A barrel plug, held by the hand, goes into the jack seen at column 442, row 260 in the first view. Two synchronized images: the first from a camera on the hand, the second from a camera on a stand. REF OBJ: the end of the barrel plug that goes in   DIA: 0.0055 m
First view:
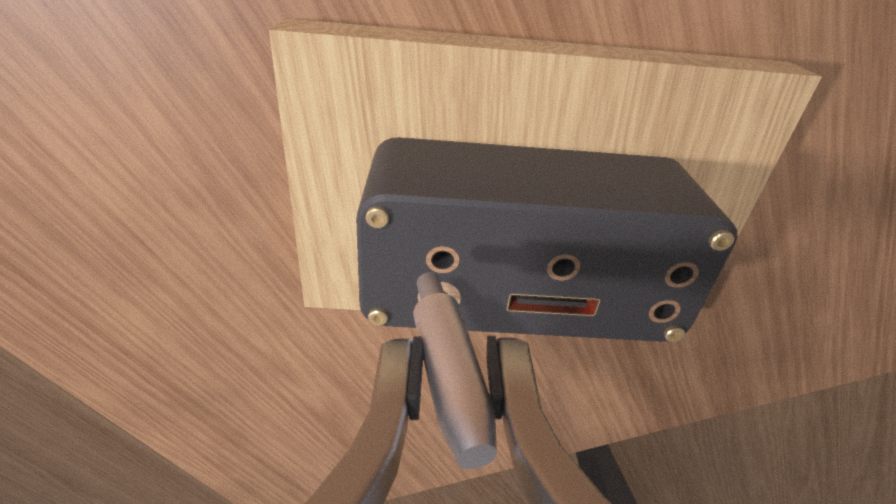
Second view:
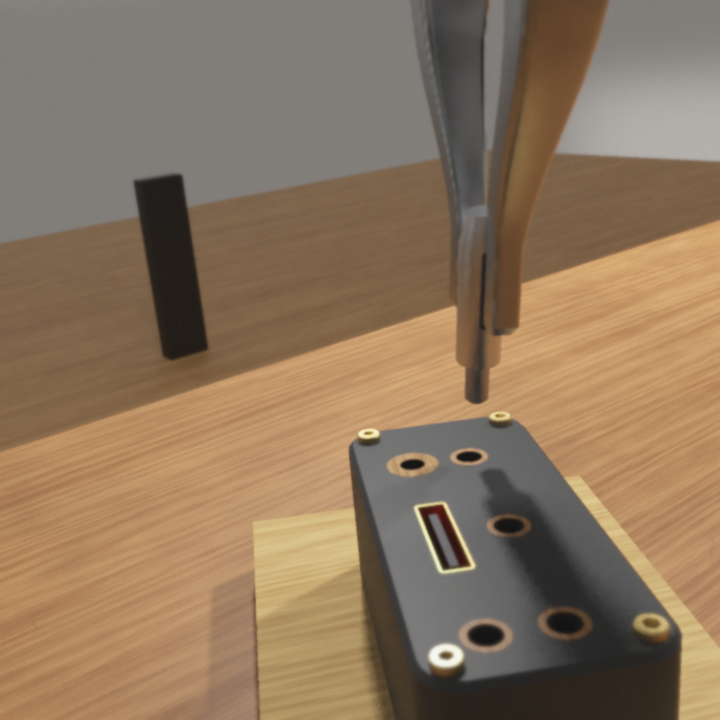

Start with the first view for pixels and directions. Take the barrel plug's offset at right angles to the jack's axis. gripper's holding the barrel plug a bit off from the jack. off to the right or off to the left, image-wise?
to the left

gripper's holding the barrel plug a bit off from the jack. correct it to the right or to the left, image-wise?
to the right

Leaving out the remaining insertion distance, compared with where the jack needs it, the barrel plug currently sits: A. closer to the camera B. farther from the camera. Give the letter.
A

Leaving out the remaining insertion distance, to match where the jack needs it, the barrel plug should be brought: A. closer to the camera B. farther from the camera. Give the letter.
B

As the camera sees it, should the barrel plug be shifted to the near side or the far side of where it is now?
the far side

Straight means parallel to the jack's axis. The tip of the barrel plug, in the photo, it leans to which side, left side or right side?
left
